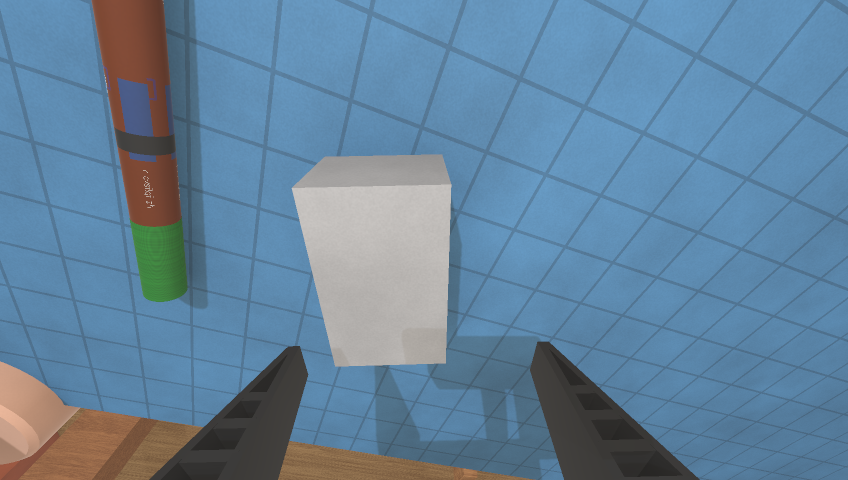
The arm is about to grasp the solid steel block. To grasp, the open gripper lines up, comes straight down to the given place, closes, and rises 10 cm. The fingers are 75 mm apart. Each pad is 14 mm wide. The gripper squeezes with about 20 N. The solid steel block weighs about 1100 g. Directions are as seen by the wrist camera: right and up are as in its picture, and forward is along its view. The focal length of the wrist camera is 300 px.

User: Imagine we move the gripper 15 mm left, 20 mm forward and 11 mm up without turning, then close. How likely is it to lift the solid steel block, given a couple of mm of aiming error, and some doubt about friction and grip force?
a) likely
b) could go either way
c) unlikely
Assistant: b

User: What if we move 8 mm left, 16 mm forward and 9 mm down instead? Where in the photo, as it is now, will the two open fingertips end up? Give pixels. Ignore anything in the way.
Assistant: (299, 368) and (497, 364)

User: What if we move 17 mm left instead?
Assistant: (250, 360) and (480, 356)

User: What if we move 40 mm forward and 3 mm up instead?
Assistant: (339, 319) and (501, 317)
